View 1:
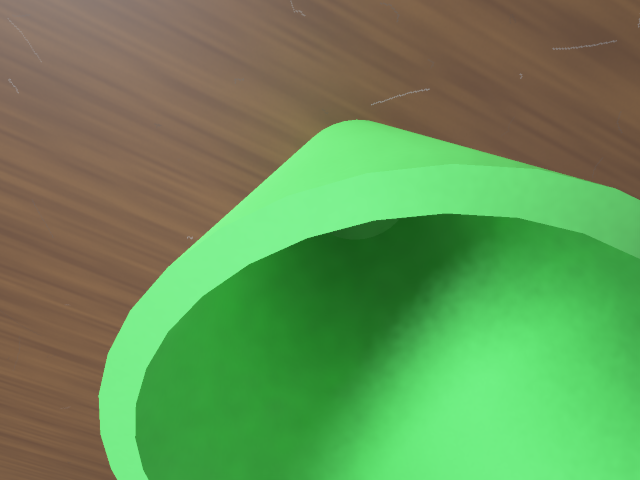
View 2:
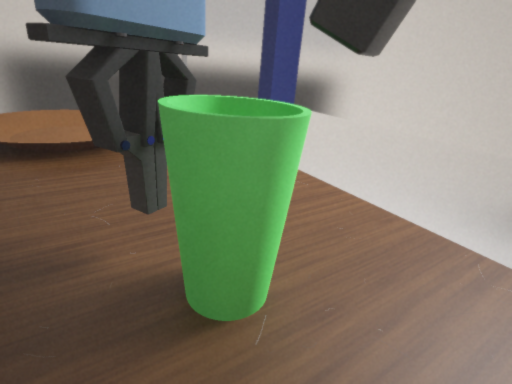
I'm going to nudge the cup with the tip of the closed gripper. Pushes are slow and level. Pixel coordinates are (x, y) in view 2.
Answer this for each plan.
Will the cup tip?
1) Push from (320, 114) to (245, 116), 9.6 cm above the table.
Yes
